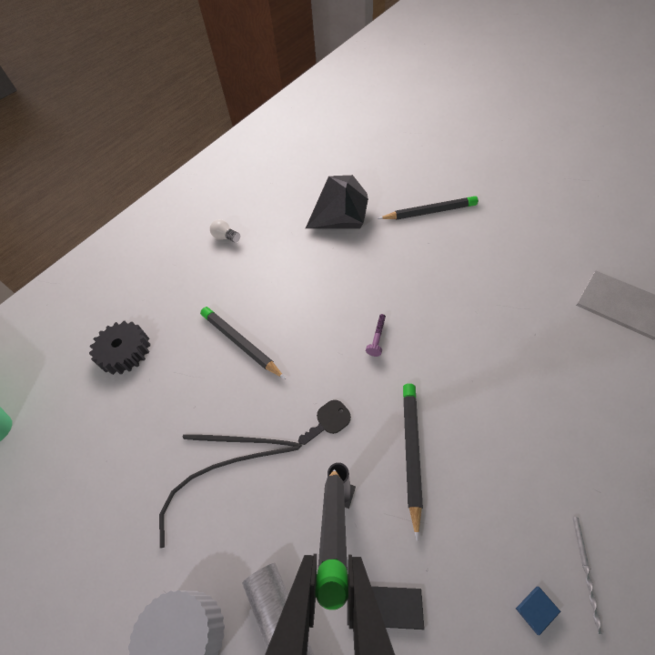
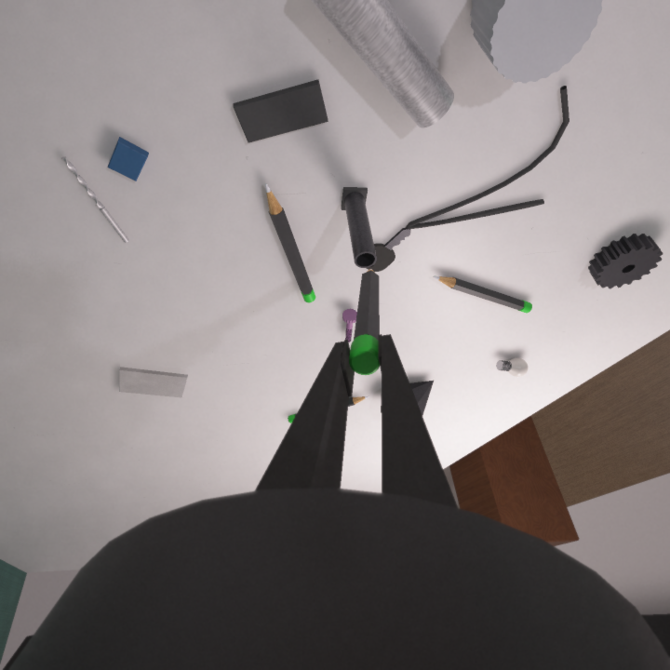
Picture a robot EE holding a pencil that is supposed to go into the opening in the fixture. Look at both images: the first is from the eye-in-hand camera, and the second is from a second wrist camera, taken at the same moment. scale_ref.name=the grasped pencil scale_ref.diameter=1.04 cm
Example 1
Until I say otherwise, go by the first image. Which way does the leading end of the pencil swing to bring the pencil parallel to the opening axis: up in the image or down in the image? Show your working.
Leading end at [334, 470]
50 mm back along its center line: [333, 506]
If it were straight, that would be at [328, 444]
The difference has a component of 57.7 px down in the image
At about 2.14 px/mm, that's 57.7 / 2.14 = 27.0 mm
Its back end leans asin(27.0 / 50) = 33° that way, so its leading end points up in the image
So: Down

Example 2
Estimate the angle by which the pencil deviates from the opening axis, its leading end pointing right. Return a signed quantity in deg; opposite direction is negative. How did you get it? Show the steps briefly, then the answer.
Leading end at [334, 470]
50 mm back along its center line: [333, 506]
If it were straight, that would be at [328, 444]
The difference has a component of 3.8 px right
At about 2.07 px/mm, that's 3.8 / 2.07 = 1.8 mm
Its back end leans asin(1.8 / 50) = 2° that way, so its leading end points left
So: -2

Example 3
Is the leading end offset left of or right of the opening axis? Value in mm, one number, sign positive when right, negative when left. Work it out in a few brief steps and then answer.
Leading end at [334, 470], opening at [338, 473]
Gap along the axis ≈ 9.0 mm
Pushed straight in, it lands at [335, 474]
Its miss has a component of 3.0 px left
Scale that way ≈ 1.62 px/mm
Offset = 3.0 / 1.62 = 1.9 mm
So: -1.9
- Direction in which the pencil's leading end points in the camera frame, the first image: [0.02, 0.02, 1.00]
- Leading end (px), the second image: [370, 269]
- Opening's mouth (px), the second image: [365, 260]
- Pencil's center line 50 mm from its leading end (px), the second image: [368, 297]
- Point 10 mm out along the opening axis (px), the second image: [367, 272]
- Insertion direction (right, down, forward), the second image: [-0.09, -0.82, 0.57]
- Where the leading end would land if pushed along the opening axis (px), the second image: [368, 258]
